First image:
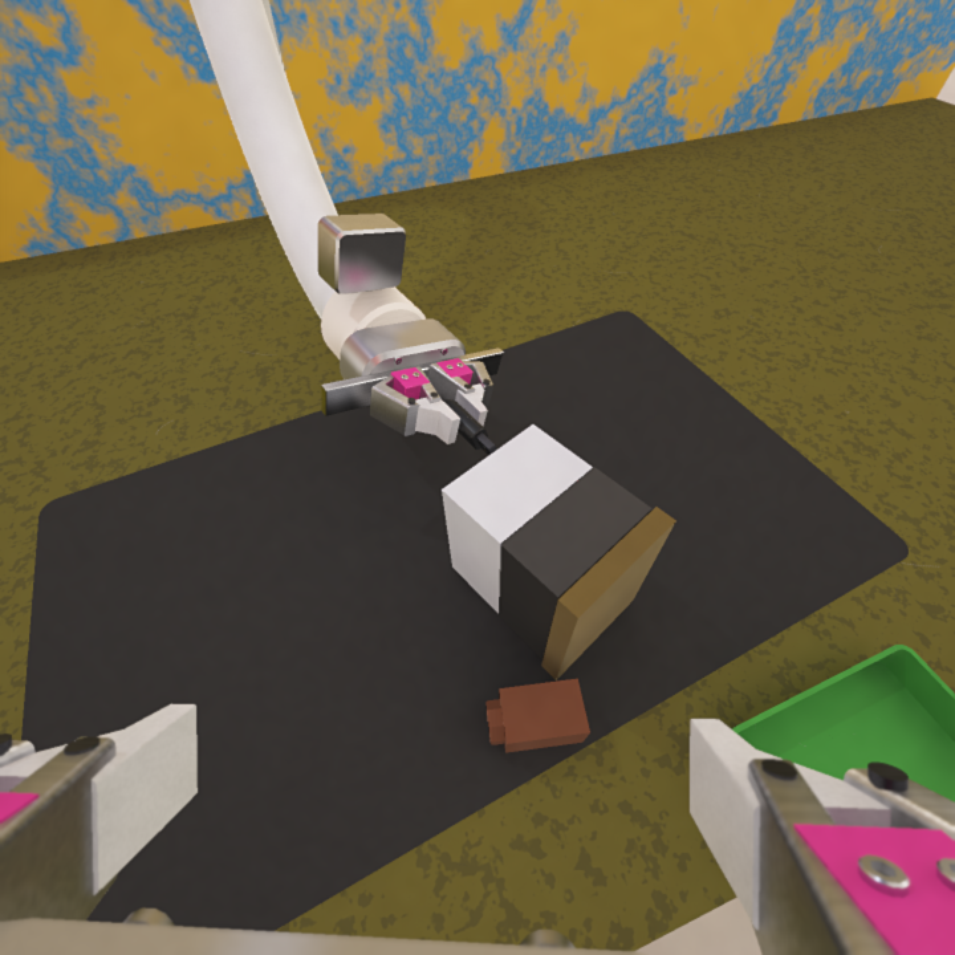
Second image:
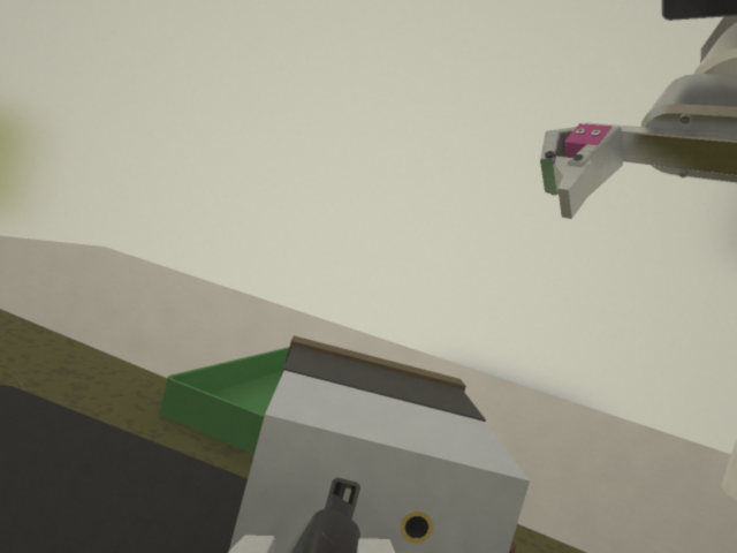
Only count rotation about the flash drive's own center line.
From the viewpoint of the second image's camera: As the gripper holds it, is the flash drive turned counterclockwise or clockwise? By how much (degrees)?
Clockwise, 31 degrees

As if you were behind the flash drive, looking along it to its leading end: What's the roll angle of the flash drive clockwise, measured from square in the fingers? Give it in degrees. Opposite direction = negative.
31
